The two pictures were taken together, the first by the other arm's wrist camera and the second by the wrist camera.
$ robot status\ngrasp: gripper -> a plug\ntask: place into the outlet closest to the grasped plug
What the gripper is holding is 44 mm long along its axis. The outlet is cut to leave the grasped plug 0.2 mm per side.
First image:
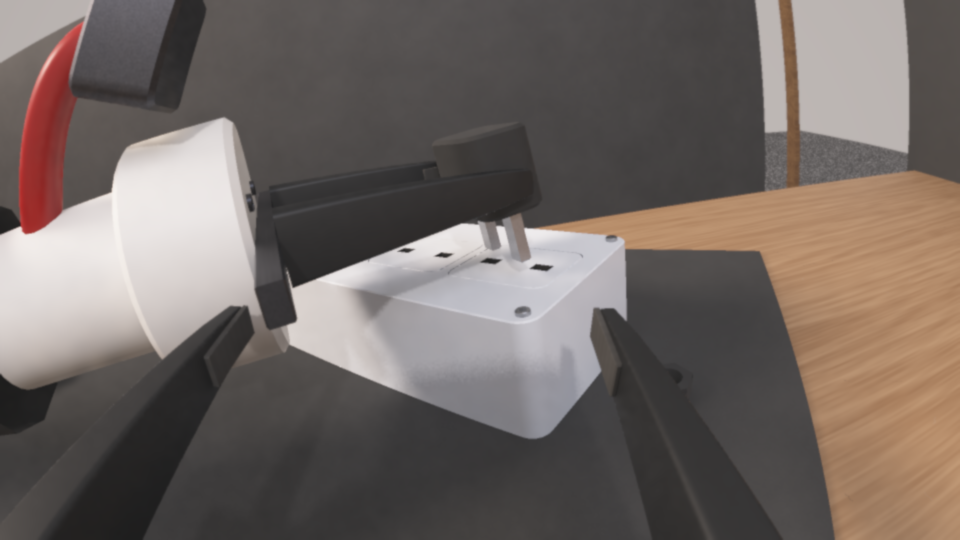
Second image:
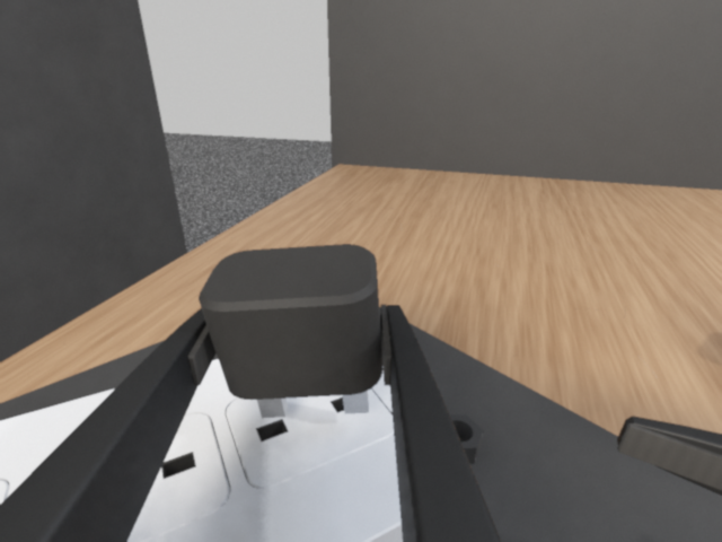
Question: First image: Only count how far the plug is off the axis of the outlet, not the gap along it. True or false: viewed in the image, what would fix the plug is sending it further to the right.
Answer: True
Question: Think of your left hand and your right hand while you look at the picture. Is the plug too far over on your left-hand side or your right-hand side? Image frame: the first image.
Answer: It's too far over on the left-hand side.
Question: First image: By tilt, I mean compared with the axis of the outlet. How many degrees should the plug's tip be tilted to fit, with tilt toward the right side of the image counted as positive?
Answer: -7°
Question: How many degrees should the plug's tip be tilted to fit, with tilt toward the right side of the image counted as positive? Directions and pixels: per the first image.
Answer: -7°
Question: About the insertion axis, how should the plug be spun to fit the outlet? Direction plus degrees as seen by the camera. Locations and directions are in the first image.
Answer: CCW 28°
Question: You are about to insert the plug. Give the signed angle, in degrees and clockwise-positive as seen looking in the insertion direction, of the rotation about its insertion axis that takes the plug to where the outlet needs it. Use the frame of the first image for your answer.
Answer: -28°
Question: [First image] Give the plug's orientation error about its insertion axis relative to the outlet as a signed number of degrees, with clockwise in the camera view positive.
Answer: 28°
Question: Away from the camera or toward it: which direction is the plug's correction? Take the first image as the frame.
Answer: Away from the camera.
